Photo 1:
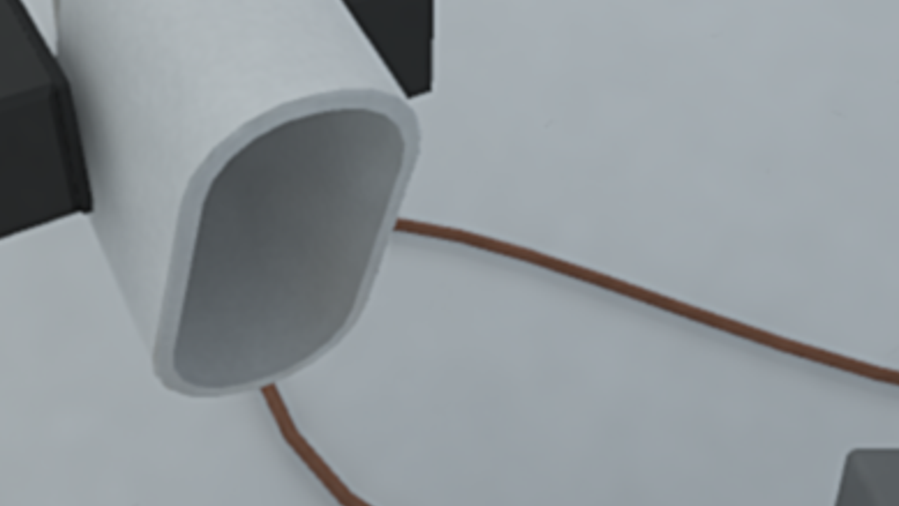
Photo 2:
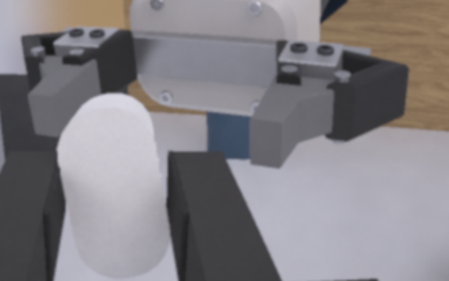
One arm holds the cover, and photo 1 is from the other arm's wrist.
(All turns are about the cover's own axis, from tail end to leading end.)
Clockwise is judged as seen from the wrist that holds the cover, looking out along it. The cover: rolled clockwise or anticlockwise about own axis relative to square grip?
anticlockwise
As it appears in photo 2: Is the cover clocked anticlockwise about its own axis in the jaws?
yes
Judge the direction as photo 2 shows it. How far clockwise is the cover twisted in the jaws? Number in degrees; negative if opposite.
-10
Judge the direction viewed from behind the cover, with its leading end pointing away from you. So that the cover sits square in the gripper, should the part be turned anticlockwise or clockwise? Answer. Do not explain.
clockwise
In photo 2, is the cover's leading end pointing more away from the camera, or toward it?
away
